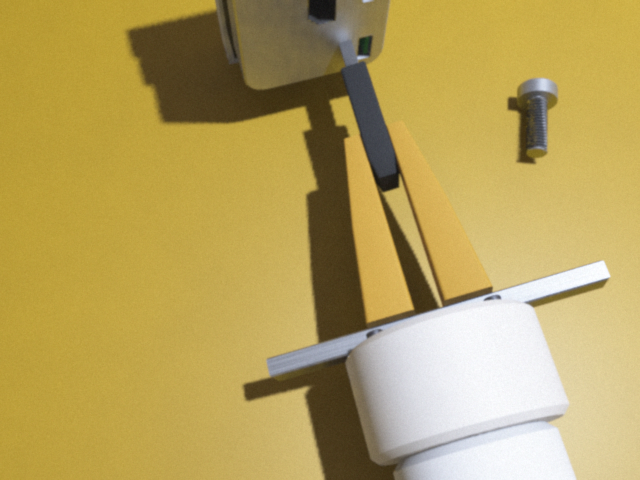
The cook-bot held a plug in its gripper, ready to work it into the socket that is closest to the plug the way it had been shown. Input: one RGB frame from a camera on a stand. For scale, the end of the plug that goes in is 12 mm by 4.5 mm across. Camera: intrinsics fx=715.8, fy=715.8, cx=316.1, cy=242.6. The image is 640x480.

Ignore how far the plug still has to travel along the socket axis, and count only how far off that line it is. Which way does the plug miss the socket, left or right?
left
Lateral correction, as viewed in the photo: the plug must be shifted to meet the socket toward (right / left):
Right
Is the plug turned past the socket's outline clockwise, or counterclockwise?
counterclockwise
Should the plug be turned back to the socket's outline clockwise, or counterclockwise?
clockwise
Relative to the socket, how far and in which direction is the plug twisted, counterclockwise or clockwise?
It's twisted 12° counterclockwise.
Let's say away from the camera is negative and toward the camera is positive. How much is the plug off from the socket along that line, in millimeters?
+2.8 mm
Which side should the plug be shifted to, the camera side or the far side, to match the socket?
The far side, 2.8 mm.
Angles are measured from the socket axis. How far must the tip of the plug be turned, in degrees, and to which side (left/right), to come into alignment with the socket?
2 degrees, left
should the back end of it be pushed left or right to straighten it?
right
